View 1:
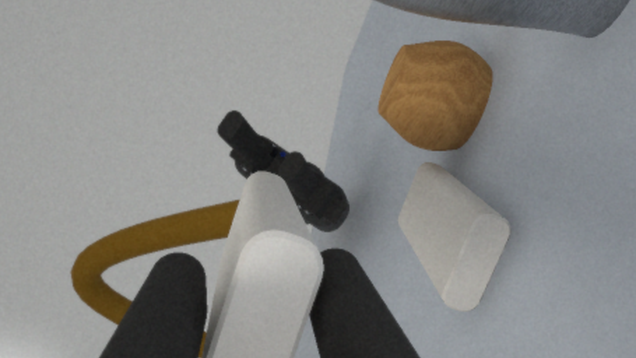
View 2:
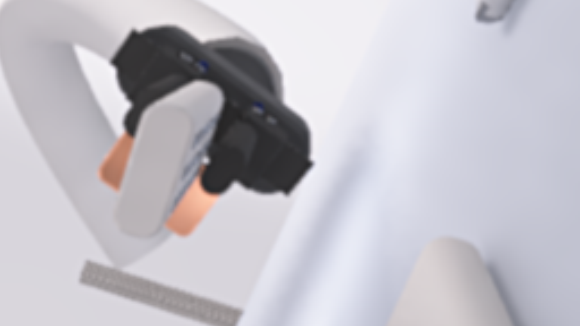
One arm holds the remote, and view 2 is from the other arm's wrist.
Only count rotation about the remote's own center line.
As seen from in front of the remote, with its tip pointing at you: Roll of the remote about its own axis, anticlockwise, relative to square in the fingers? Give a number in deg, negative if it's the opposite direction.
19
